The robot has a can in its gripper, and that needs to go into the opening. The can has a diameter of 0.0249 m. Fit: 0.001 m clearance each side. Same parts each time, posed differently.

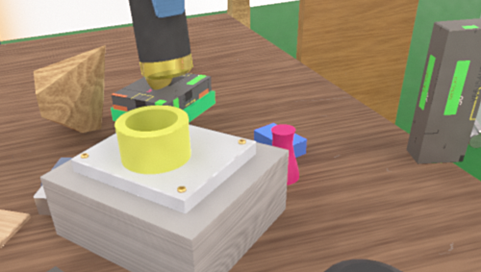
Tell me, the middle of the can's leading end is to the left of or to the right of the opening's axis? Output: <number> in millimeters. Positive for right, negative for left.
+10.6

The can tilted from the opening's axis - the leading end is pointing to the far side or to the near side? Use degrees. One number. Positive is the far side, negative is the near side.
-8

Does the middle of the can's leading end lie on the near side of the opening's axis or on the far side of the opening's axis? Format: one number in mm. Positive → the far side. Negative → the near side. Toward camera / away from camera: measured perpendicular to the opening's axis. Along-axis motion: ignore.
+3.7

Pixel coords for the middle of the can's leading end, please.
x=167, y=74

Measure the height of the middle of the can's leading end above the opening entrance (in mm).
21.0

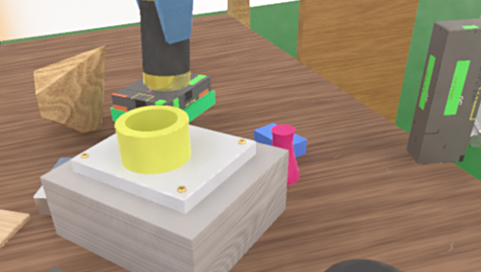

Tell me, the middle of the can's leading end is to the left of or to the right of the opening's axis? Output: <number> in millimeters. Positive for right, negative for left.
+10.0

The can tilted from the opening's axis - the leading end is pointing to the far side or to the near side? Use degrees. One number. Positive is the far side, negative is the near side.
-4

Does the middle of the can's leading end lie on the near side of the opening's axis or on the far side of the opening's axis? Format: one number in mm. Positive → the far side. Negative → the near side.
+25.7

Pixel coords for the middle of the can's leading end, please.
x=166, y=85

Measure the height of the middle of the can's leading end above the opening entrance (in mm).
7.4

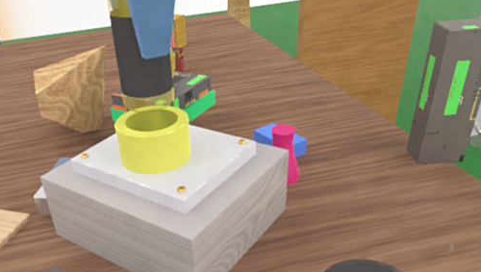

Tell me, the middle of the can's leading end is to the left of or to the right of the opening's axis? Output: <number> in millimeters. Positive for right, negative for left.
0.0

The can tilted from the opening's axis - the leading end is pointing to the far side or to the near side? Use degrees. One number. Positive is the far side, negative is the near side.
0

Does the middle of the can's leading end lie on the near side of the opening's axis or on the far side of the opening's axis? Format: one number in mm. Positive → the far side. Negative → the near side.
0.0

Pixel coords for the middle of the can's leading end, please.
x=149, y=103

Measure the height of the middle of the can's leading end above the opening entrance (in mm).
8.5

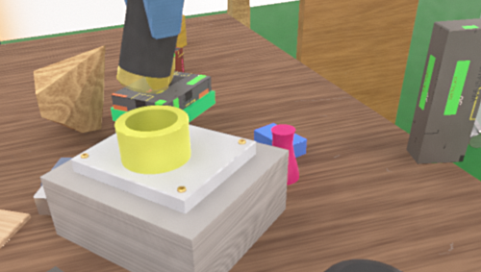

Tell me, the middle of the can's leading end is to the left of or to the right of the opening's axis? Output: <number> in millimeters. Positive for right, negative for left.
-2.4

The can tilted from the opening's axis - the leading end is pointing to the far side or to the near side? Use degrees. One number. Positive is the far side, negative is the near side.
-3

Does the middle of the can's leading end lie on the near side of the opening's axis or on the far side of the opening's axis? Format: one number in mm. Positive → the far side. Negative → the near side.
+1.3

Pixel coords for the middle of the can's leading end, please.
x=142, y=86

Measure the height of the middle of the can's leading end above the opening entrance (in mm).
17.4
